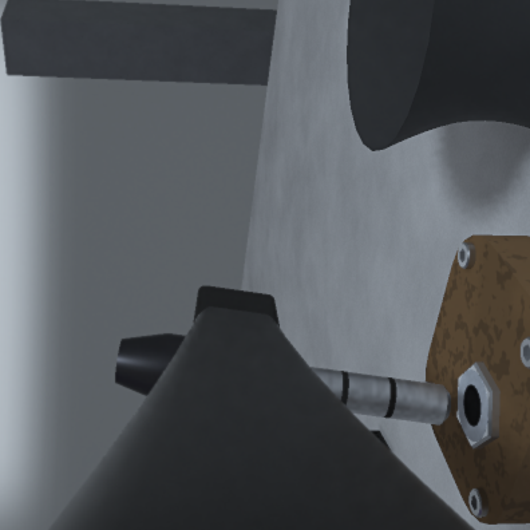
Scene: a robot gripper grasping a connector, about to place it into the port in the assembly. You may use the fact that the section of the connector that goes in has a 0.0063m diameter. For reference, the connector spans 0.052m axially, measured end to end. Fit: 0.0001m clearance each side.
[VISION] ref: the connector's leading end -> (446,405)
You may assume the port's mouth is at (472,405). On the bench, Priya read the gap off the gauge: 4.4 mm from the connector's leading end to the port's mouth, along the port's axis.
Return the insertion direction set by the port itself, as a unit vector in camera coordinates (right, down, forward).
[0.99, 0.01, 0.11]

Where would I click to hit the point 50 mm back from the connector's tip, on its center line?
(133,362)

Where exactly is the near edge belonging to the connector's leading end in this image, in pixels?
(451,405)

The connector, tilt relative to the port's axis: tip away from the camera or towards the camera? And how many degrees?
towards, 2 degrees

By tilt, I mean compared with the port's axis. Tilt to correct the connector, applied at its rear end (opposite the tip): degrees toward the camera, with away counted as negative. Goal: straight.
2°

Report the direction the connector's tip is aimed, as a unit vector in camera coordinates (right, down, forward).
[0.99, 0.14, 0.04]

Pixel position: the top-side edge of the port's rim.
(470,384)

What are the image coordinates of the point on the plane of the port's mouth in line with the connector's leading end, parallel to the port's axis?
(472,405)

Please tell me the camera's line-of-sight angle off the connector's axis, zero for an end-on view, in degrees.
70 degrees

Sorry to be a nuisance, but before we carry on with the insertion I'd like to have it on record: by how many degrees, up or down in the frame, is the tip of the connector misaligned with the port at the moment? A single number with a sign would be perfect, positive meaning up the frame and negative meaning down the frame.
-8°

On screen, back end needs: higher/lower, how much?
Lower, 8°
